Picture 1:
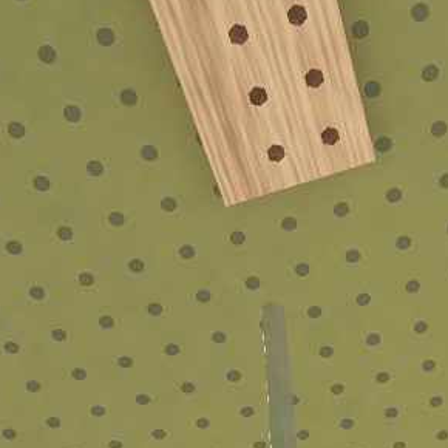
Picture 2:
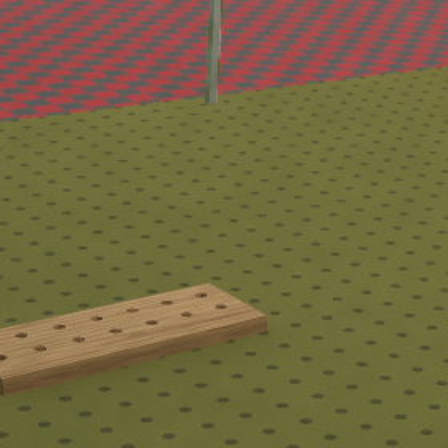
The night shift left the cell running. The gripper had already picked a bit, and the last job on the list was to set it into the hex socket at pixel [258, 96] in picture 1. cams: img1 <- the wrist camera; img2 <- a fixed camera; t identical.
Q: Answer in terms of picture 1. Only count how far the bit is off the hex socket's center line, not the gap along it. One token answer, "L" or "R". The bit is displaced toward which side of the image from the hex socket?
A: L
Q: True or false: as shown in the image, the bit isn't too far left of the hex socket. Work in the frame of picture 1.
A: False
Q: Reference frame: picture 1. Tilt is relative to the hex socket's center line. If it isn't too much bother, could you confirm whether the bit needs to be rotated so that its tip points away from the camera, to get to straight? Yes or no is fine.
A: Yes
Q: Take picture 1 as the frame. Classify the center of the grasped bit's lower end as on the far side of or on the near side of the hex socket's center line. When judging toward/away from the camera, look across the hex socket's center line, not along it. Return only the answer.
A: far side
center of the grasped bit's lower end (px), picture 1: (272, 309)
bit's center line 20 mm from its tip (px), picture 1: (278, 375)
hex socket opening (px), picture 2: (186, 314)
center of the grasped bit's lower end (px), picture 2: (210, 103)
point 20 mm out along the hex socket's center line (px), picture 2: (185, 268)
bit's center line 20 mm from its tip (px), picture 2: (213, 51)
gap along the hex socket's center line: 87.2 mm
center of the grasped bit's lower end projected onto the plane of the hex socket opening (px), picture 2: (214, 312)
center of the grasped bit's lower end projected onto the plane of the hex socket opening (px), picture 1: (254, 138)
